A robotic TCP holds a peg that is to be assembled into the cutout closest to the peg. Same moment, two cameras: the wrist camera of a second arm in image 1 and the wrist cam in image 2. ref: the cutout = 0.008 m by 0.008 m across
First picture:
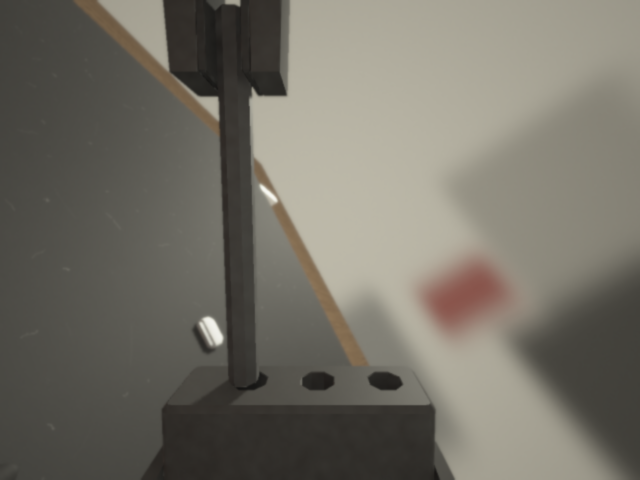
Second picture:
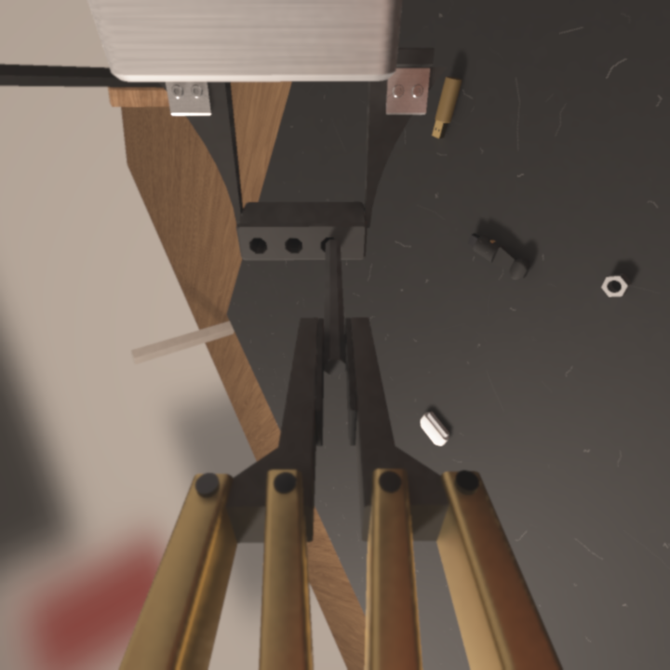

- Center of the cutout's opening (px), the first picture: (250, 380)
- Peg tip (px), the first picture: (244, 378)
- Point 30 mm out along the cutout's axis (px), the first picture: (248, 261)
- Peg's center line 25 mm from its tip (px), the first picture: (241, 281)
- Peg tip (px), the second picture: (332, 246)
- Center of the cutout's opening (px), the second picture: (329, 245)
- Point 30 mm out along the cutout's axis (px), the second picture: (329, 279)
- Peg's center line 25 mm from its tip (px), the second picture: (333, 271)
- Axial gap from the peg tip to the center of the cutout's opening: 0 mm
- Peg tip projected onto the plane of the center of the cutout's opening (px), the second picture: (332, 245)
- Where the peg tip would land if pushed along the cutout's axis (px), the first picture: (244, 380)
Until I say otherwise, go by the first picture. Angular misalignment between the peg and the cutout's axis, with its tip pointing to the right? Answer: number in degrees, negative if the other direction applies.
1
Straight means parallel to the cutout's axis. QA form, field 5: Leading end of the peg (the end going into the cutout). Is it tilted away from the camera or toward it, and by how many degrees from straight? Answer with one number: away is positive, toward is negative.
2°
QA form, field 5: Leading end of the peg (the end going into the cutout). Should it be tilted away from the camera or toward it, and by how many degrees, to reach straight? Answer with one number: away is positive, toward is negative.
-2°
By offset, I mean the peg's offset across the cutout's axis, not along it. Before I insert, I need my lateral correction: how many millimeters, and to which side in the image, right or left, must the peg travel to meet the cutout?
2 mm, right
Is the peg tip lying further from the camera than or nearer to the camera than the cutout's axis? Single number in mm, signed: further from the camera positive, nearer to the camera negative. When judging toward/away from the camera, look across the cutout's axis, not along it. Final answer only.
1
